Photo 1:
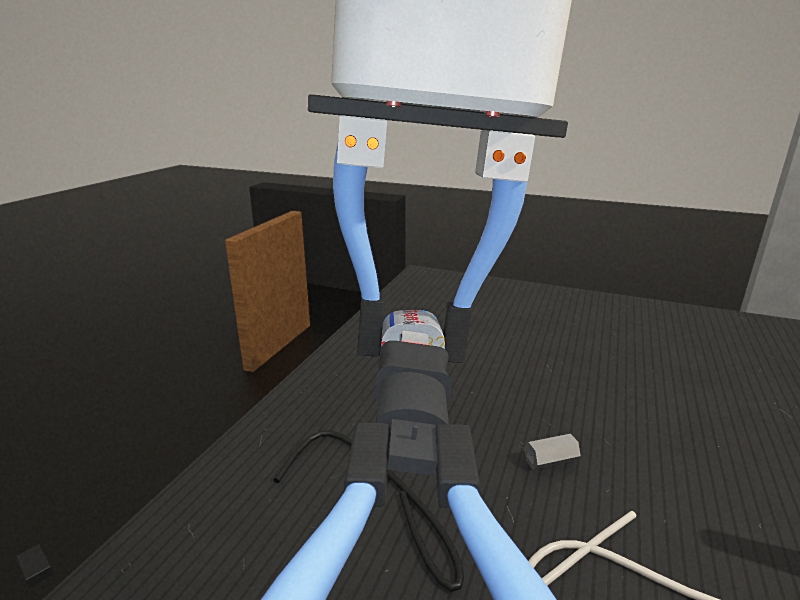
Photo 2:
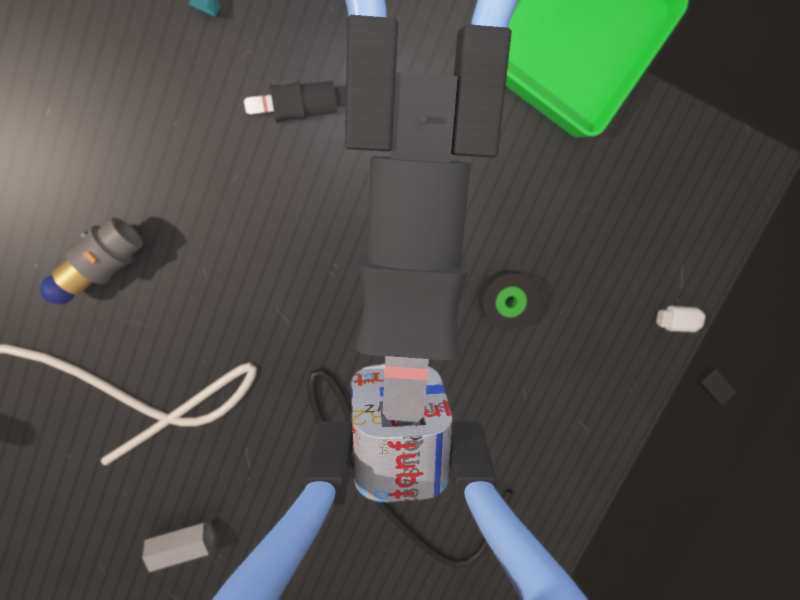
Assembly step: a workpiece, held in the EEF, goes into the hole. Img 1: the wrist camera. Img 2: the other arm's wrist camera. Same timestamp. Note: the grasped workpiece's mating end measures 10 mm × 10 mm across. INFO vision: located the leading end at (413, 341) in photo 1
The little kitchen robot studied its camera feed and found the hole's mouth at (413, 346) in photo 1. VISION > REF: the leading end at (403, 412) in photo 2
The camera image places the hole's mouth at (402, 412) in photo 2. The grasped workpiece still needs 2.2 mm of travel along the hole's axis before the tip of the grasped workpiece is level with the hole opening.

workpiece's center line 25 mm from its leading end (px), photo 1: (413, 369)
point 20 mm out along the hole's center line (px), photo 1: (416, 364)
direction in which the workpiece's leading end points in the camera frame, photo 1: [0.03, -0.33, 0.94]
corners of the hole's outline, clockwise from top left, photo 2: (379, 400), (420, 398), (426, 424), (381, 427)
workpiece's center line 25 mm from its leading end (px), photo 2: (409, 320)
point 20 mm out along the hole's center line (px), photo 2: (402, 345)
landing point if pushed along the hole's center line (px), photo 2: (403, 420)
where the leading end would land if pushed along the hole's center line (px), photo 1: (413, 339)

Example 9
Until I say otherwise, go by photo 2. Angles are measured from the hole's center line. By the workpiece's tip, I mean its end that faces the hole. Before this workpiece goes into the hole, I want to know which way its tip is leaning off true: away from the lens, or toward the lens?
Toward the lens

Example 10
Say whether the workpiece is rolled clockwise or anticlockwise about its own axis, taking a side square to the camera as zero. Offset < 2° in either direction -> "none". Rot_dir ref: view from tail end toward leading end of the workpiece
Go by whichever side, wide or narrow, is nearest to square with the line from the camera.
none

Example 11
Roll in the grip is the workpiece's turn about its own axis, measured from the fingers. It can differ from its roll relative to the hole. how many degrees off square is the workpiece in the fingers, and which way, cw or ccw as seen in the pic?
8° cw

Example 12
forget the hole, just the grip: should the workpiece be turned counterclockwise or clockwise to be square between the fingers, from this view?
counterclockwise

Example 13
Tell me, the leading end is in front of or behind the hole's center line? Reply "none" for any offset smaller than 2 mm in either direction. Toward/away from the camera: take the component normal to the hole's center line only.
in front

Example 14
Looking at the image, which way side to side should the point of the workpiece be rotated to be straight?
Right

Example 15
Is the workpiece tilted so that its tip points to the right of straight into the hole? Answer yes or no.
no

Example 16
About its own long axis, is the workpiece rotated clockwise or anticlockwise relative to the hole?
clockwise

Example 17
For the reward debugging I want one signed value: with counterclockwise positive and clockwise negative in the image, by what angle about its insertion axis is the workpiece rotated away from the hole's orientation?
-8°

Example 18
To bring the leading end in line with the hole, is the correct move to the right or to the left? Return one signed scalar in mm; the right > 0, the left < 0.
-0.3

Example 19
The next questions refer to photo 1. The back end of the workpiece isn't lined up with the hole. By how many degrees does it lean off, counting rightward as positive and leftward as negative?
-4°

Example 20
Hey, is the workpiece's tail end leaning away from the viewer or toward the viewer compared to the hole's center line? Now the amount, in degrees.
5° away

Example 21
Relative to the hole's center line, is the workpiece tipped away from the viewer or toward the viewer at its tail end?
away
